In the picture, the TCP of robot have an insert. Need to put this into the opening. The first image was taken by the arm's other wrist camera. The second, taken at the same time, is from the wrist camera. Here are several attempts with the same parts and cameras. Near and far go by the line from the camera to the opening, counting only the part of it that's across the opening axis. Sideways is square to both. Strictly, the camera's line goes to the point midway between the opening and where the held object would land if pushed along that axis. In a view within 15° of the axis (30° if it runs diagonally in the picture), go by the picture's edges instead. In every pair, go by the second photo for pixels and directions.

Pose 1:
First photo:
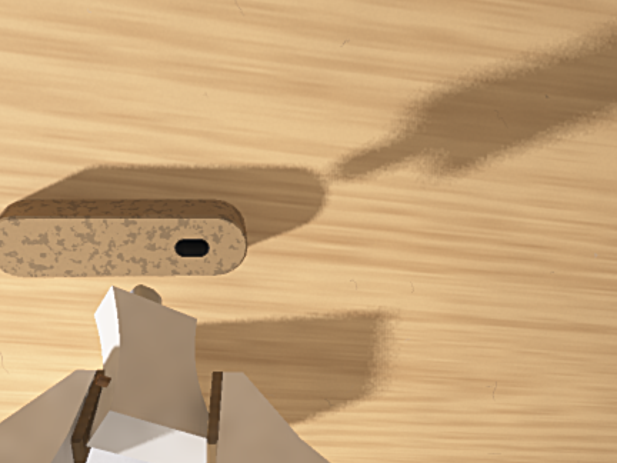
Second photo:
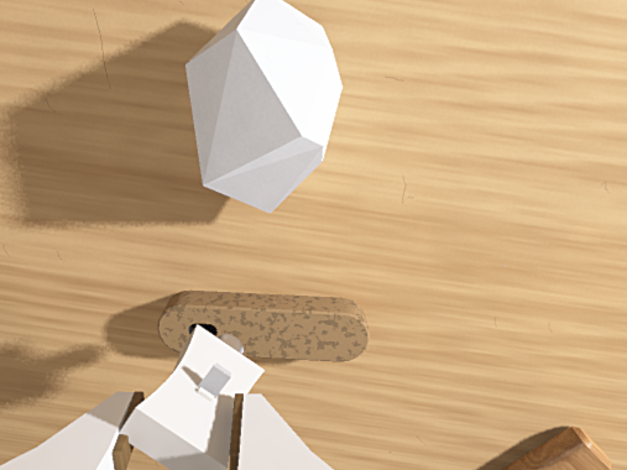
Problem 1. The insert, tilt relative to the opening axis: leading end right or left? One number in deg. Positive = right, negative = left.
8
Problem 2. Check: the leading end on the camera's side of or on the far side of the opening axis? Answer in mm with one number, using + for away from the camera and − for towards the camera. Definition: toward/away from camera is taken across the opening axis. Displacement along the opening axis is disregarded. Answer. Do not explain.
-8.6
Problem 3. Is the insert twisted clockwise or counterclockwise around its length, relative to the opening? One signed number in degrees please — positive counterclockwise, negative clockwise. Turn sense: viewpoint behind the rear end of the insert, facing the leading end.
-31
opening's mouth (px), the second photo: [202, 331]
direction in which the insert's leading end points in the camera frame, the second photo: [0.18, -0.36, 0.91]
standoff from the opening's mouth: 14.5 mm

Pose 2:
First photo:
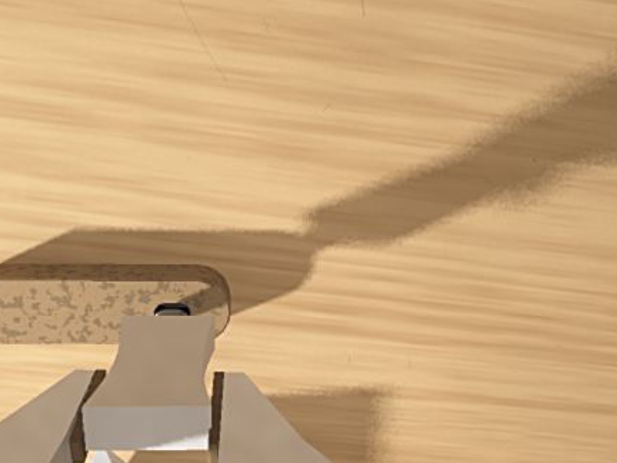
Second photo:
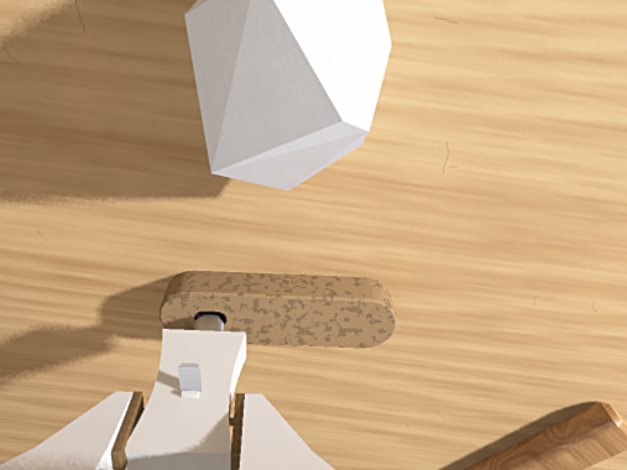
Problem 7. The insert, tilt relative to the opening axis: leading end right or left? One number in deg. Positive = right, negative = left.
0
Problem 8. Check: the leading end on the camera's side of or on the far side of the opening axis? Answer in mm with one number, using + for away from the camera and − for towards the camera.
-0.2
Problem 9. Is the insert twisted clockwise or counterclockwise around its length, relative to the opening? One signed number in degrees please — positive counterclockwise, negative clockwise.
0
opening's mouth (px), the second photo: [210, 318]
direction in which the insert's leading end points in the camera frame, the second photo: [0.03, -0.57, 0.82]
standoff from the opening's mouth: 0.4 mm

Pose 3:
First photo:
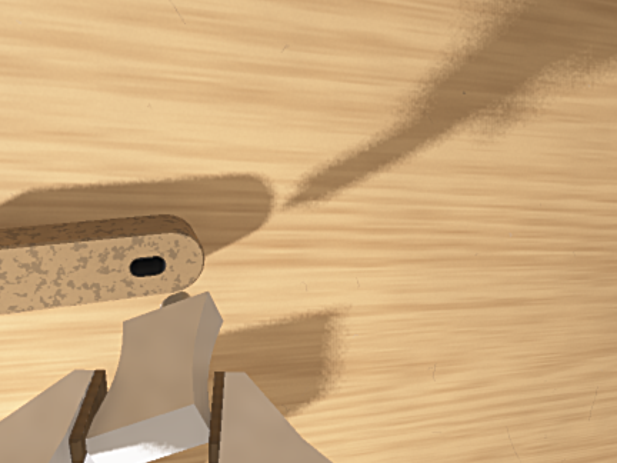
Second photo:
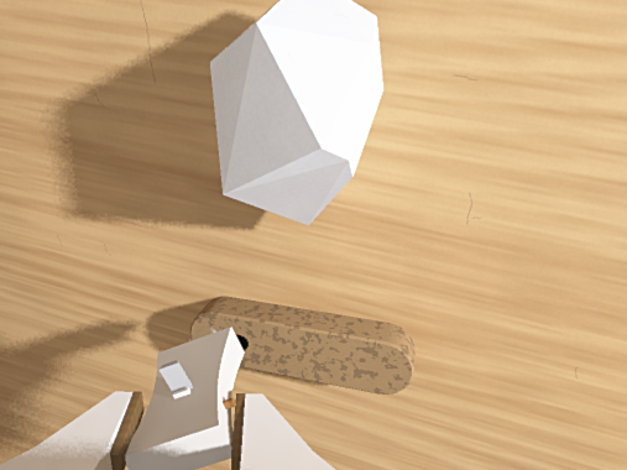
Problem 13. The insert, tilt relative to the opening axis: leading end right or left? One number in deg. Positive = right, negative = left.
-14
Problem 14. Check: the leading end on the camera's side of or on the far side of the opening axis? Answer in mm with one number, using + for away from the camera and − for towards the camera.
-2.2
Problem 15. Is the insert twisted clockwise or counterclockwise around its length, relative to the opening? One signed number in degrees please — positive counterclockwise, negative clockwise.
24
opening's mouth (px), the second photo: [234, 341]
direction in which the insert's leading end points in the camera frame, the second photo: [-0.01, -0.44, 0.90]
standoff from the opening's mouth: 7.6 mm

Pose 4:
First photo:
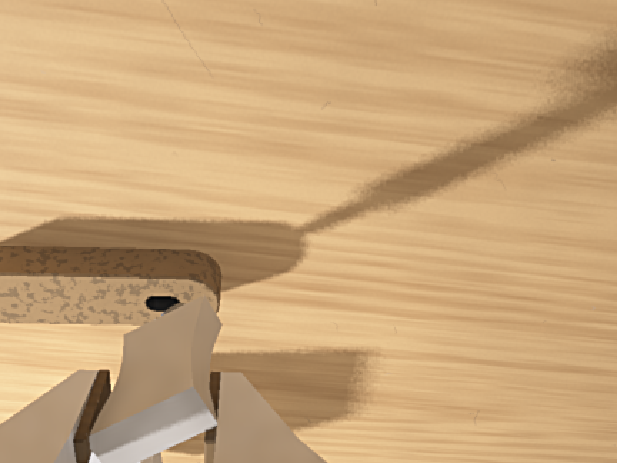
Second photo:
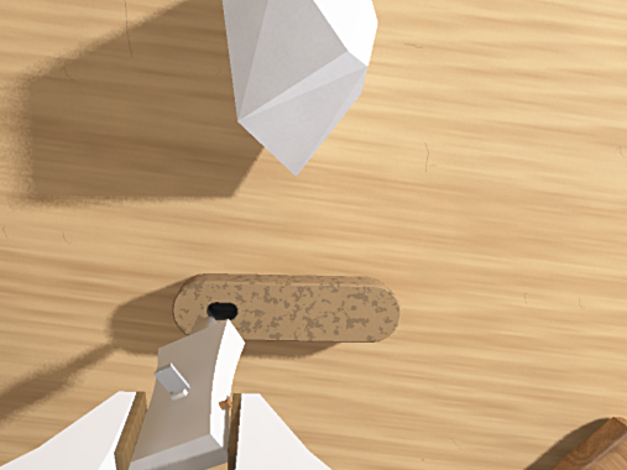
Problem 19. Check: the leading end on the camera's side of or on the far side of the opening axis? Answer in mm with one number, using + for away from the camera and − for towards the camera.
3.5
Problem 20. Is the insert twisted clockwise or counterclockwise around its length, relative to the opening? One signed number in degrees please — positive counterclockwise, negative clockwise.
29
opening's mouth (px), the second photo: [222, 311]
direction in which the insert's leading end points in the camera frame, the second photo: [0.01, -0.53, 0.85]
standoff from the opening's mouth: 4.9 mm
